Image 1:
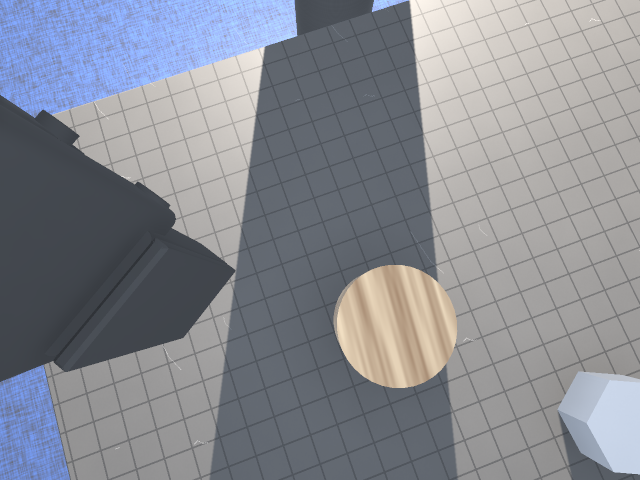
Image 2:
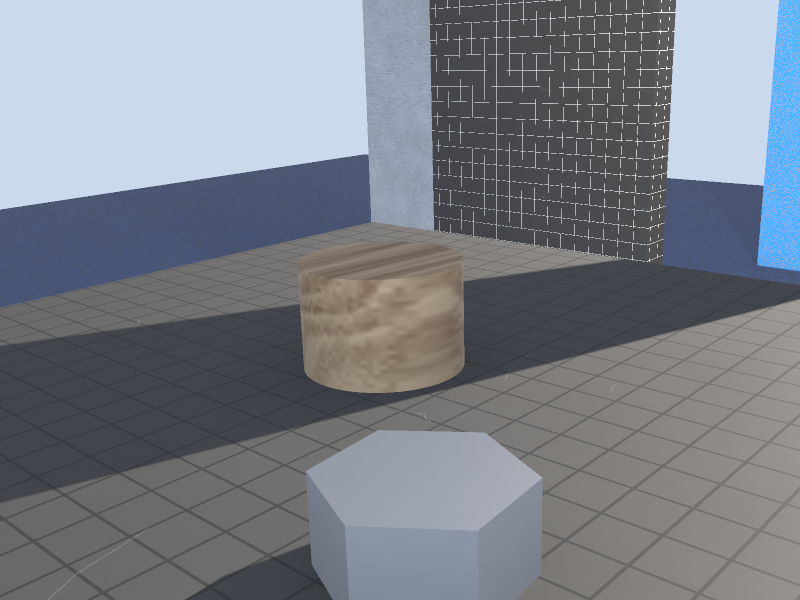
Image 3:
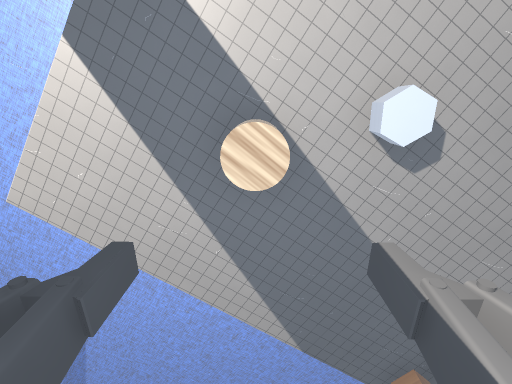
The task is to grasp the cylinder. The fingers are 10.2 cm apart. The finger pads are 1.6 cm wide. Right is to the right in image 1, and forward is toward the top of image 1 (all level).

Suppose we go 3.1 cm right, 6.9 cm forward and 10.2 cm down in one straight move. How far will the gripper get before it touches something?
All the way
